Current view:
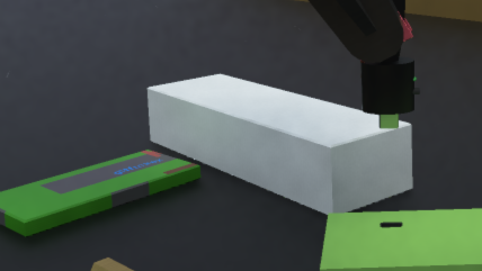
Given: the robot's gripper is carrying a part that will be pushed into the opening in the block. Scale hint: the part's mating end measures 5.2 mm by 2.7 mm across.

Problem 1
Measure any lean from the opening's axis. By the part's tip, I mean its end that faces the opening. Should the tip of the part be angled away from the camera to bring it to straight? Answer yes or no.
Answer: no
